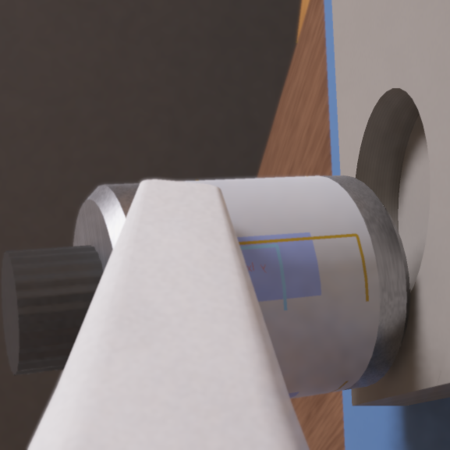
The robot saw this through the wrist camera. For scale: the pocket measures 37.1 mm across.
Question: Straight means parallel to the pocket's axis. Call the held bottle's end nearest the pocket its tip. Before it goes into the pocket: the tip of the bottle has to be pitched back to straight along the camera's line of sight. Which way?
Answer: Toward the lens
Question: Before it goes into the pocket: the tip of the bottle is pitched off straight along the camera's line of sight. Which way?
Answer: Away from the lens
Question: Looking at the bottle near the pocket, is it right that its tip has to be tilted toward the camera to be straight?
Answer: Yes
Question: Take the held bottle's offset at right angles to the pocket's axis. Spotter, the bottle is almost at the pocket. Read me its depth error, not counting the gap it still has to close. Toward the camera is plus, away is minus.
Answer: -2.3 mm
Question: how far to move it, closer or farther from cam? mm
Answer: closer, 2.3 mm
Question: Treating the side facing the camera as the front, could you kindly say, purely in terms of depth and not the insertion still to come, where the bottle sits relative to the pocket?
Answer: Behind it
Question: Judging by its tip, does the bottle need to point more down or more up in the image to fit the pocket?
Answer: down
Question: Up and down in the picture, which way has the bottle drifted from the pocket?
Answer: Down
